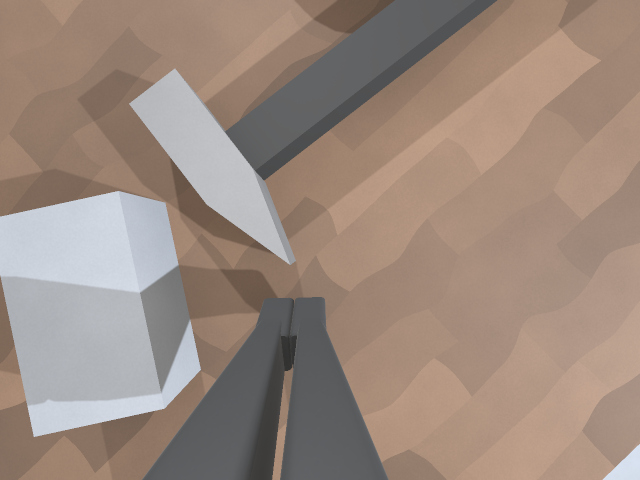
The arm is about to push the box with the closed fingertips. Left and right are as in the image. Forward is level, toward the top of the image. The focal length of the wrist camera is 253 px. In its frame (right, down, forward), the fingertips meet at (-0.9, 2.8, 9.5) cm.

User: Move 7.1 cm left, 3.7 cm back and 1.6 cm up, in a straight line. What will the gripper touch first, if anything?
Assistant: The box
